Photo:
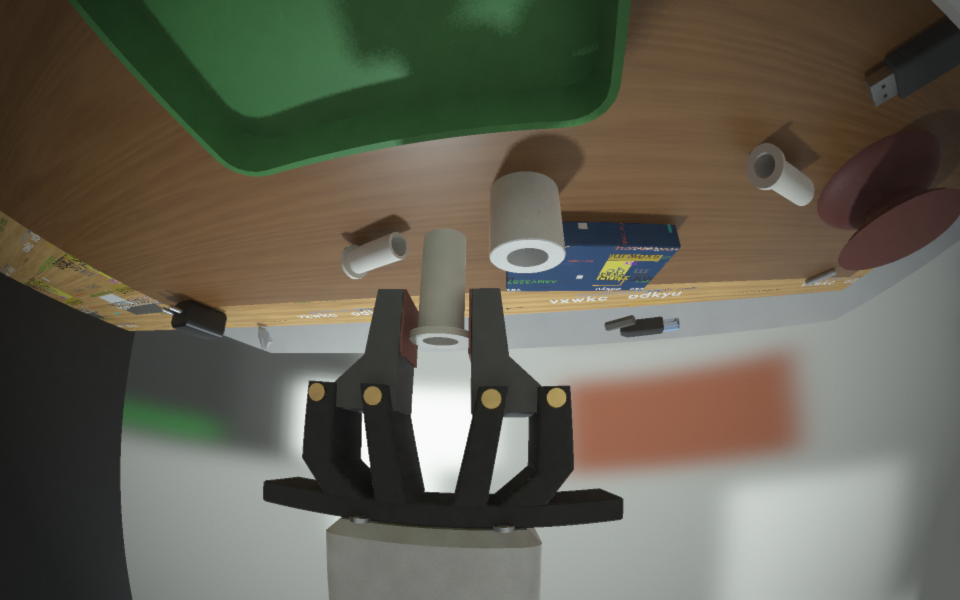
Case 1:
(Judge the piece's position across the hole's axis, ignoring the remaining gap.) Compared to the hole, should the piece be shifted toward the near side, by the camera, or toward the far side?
Toward the far side, 20.1 mm.

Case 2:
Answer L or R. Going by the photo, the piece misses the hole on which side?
L
